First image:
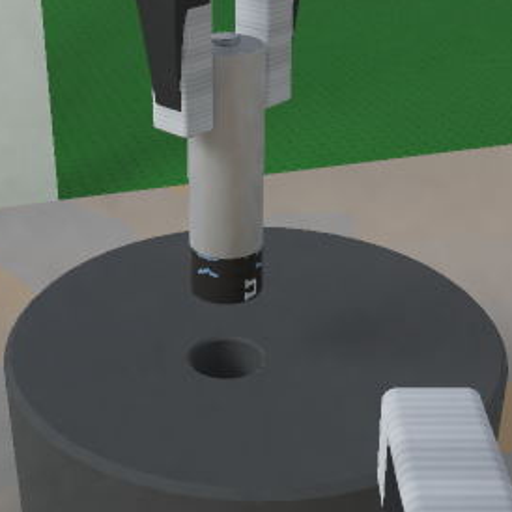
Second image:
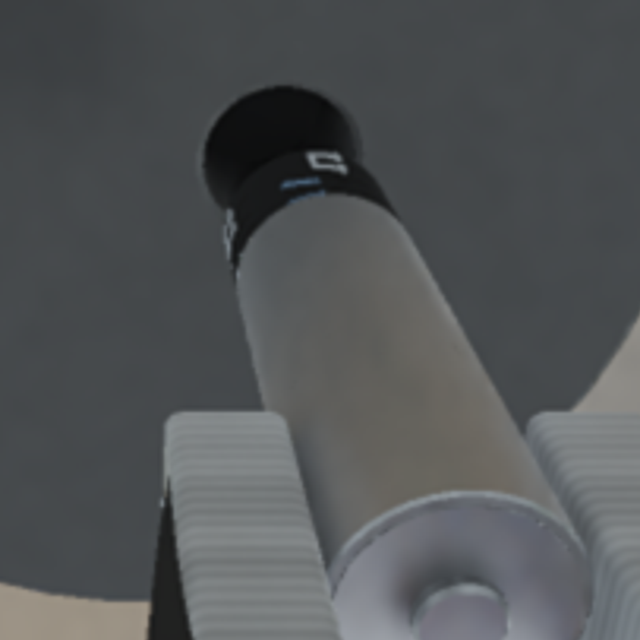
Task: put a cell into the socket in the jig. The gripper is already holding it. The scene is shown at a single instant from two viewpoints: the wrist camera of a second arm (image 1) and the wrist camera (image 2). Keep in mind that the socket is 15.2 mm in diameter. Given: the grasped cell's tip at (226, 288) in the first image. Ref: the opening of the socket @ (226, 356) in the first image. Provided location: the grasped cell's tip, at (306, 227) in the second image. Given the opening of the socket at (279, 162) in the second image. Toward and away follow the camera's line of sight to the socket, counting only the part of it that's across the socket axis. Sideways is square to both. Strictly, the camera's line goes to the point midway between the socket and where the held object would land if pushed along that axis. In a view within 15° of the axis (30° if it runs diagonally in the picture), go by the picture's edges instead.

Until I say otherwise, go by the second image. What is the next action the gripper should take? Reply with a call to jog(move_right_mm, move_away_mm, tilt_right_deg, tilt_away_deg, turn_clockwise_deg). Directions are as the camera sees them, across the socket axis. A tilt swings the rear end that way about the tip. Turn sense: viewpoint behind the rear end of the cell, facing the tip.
jog(-0.2, 0.1, 0, 0, 0)
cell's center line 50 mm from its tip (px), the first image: (225, 42)
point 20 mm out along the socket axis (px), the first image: (226, 272)
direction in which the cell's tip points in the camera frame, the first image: [-0.01, 0.87, 0.49]
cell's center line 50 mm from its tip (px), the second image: (456, 611)
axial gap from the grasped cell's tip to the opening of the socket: 16.6 mm
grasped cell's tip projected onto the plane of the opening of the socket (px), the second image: (281, 160)
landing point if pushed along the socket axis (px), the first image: (226, 357)
